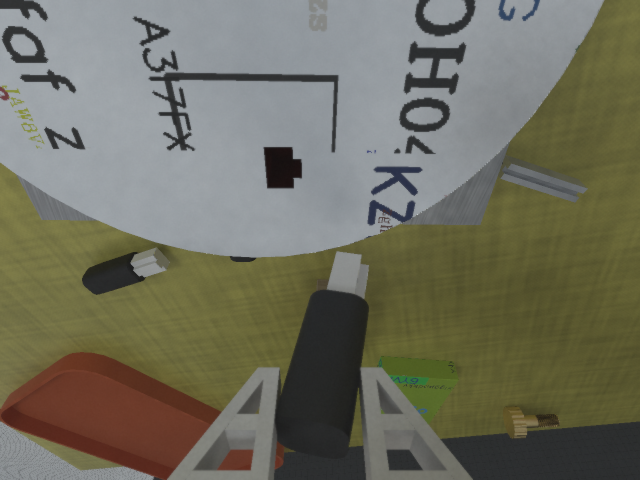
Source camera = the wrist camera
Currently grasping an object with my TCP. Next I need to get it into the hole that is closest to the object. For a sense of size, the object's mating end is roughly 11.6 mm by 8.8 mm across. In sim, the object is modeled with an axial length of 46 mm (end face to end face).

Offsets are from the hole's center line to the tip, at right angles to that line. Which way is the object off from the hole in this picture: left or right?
right

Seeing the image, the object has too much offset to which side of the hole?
The right

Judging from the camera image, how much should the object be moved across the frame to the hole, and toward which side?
18.8 mm toward the left

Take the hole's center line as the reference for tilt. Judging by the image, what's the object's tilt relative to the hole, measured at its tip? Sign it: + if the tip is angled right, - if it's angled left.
12°

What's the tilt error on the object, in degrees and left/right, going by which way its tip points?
12° right

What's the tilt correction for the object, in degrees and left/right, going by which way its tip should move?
12° left

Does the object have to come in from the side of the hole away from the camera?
Yes
